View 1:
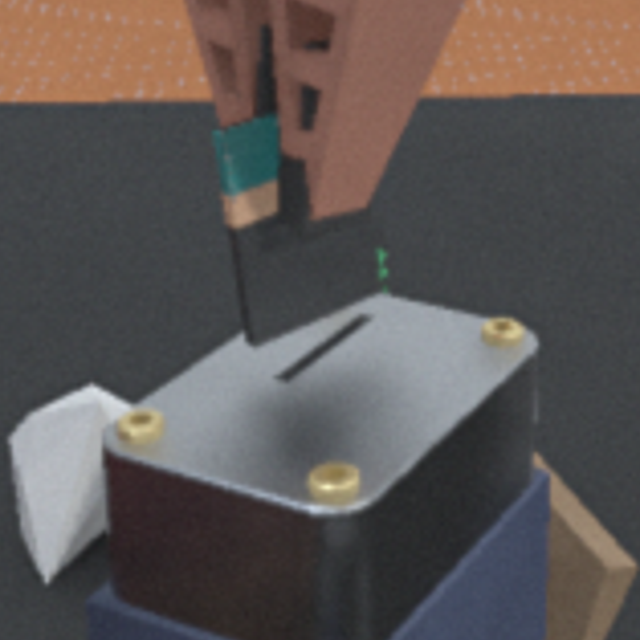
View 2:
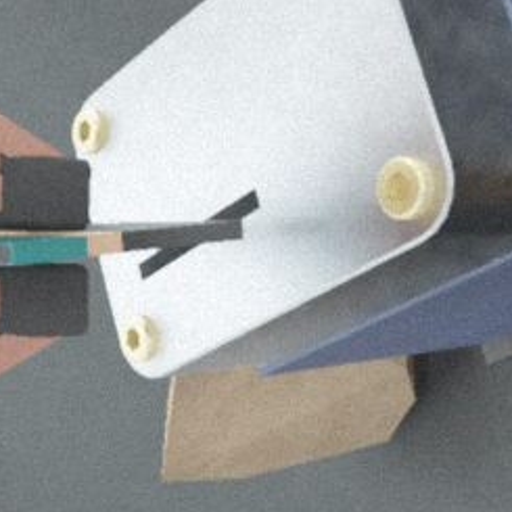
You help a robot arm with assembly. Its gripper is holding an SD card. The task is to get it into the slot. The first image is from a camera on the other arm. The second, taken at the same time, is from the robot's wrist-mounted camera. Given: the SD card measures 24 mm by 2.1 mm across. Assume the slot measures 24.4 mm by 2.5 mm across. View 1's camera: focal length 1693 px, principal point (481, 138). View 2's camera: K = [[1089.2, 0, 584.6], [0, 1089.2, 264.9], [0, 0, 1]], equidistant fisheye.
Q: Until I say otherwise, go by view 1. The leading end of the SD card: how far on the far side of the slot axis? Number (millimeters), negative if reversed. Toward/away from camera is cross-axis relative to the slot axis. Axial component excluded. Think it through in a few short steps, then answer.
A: View 1: leading end at (319, 317), slot at (326, 346)
View 2: leading end at (168, 230), slot at (195, 237)
Let g be the gap along the axis, d the offset away from view 1's camera, and s the offset to the right in view 1
s ≈ -0.8 mm
In view 1 it looks 4.2 mm out along the axis: 0.9 g + 0.44 d = 4.2
In view 2 it looks -0.9 mm across the axis (down is positive): 0.8 d - 0.6 s = -0.9
Solving: g = 5.5 mm, d = -1.7 mm
Answer: -1.7
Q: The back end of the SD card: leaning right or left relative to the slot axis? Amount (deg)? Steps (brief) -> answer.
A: Leading end at (319, 317)
10 mm back along its center line: (311, 253)
If it were straight, that would be at (318, 252)
The difference has a component of 7.9 px left
At about 7.13 px/mm, that's 7.9 / 7.13 = 1.1 mm
Its back end leans asin(1.1 / 10) = 6° that way, so its leading end points right
Answer: 6° left
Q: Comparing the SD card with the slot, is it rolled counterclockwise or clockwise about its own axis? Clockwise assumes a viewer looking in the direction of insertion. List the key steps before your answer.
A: Across its leading end, its midline runs from (250, 347) to (385, 288)
Matched to the slot, that would run from (274, 354) to (361, 282)
So it's rolled about 22° clockwise
Answer: Clockwise
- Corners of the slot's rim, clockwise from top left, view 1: (272, 378), (361, 313), (375, 316), (287, 382)
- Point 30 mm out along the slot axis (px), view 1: (323, 151)
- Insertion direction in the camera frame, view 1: [-0.02, 0.95, 0.33]
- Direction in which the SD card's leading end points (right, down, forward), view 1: [0.09, 0.94, 0.34]
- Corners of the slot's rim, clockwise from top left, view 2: (137, 264), (255, 187), (261, 207), (141, 282)
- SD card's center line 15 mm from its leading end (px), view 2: (71, 239)
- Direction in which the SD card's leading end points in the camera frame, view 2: [0.40, -0.09, 0.91]
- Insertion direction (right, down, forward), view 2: [0.48, -0.03, 0.87]
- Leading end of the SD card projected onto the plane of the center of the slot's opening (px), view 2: (203, 230)
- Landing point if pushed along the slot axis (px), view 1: (320, 351)
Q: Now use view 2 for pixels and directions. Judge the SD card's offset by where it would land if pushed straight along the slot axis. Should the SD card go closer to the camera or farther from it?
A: Farther
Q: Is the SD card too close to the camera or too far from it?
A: Too close
